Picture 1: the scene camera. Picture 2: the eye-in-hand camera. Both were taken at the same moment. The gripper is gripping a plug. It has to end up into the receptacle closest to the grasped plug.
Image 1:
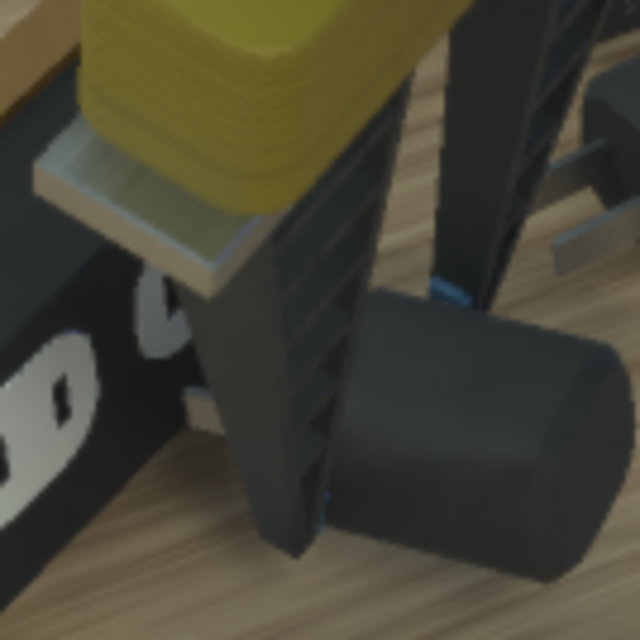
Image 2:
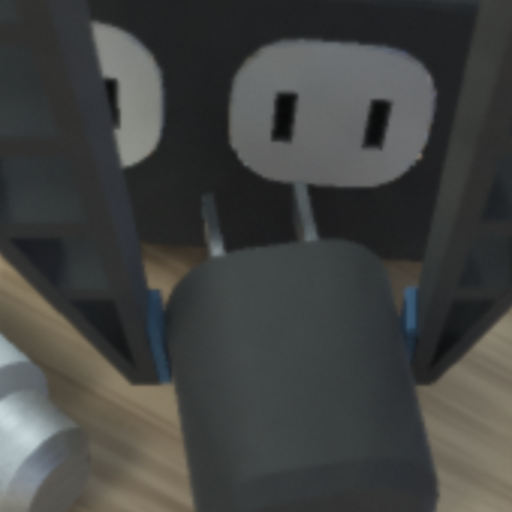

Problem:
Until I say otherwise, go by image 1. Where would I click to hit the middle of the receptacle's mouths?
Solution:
(201, 263)
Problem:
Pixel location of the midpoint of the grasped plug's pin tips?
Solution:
(208, 369)
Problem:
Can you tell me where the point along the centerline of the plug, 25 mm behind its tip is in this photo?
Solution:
(382, 414)
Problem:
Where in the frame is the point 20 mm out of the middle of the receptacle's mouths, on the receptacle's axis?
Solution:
(327, 320)
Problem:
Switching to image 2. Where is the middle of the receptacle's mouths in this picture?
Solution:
(330, 121)
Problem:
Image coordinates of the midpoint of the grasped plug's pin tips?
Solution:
(253, 204)
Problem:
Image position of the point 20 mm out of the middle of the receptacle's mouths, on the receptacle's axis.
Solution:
(332, 244)
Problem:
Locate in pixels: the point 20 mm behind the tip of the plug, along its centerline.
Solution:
(276, 320)
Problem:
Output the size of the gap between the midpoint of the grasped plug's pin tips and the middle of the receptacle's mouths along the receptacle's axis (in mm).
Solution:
8 mm
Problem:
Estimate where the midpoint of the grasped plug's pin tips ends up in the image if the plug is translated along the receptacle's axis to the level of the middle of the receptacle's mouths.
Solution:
(253, 159)
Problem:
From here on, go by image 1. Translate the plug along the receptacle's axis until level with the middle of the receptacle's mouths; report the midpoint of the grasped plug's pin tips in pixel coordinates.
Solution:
(160, 347)
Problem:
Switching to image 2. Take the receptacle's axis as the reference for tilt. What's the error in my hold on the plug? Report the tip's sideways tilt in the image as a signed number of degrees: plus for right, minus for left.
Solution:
-10°
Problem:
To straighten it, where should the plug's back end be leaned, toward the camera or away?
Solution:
It should be leaned away from the camera.
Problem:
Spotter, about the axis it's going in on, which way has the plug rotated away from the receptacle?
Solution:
Counterclockwise
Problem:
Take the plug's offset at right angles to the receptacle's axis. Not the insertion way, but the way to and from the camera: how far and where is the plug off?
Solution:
6 mm too far from the camera
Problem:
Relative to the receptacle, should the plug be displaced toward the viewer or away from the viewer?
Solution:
Toward the viewer
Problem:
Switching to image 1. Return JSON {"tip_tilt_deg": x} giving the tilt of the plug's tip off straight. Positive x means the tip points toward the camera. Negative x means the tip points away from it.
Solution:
{"tip_tilt_deg": 3}
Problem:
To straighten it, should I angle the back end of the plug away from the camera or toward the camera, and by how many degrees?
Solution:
Toward the camera, 3 degrees
